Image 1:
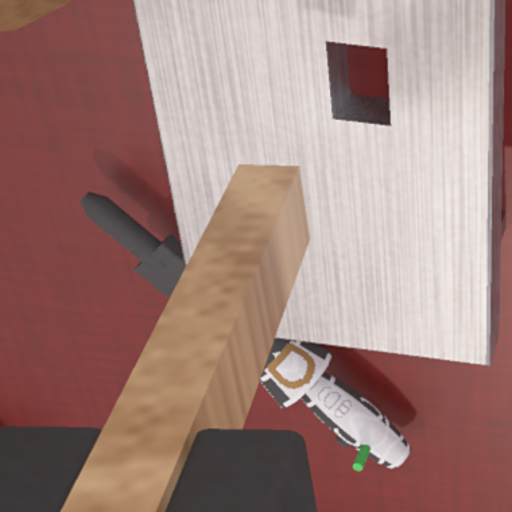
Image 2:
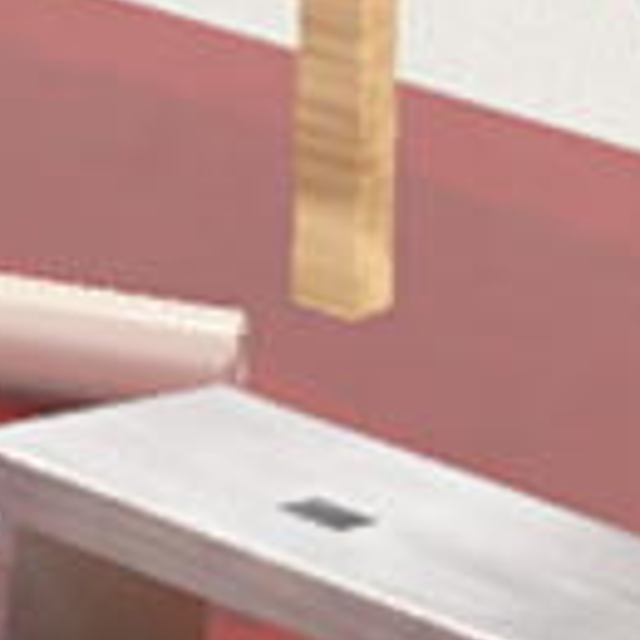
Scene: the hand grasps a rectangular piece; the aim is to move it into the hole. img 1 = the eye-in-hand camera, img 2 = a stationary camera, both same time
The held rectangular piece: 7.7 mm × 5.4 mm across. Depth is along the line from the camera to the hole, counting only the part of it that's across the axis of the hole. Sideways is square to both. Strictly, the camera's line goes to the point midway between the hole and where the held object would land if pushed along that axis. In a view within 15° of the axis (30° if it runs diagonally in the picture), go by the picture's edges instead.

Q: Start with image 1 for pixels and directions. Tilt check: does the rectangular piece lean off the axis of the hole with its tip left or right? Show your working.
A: Tip at [275, 201]
30 mm back along its center line: [180, 423]
If it were straight, that would be at [118, 418]
The difference has a component of 53.1 px right
At about 15.25 px/mm, that's 53.1 / 15.25 = 3.5 mm
Its rear end leans asin(3.5 / 30) = 7° that way, so its tip points left
=> Left
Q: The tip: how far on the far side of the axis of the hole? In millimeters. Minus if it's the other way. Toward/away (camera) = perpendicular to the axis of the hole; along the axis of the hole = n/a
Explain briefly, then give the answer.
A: Image 1: tip at [275, 201], hole at [359, 84]
Image 2: tip at [341, 303], hole at [327, 514]
Let g be the gap along the axis, d the offset away from image 1's camera, and s the offset to the right in image 1
s ≈ 0.1 mm
In image 1 it looks 13.1 mm out along the axis: 0.5 g + 0.86 d = 13.1
In image 2 it looks 20.1 mm out along the axis: 0.96 g + 0.29 d - 0.08 s = 20.1
Solving: g = 19.8 mm, d = 3.7 mm
=> 3.7
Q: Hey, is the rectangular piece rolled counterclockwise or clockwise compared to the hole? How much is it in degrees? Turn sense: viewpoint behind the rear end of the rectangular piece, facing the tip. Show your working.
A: Across its tip, its midline runs from [246, 200] to [305, 202]
Matched to the hole, that would run from [245, 199] to [305, 202]
So it's rolled about 2° counterclockwise
=> Counterclockwise, 2°
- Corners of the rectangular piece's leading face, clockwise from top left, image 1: [239, 163], [300, 164], [310, 237], [252, 236]
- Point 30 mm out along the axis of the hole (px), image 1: [250, 233]
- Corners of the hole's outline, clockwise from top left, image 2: [271, 506], [316, 496], [383, 522], [338, 532]
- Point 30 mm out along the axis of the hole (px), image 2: [363, 212]
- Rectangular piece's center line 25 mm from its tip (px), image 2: [347, 52]
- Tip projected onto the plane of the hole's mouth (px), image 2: [318, 503]
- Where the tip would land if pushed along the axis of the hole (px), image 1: [343, 108]
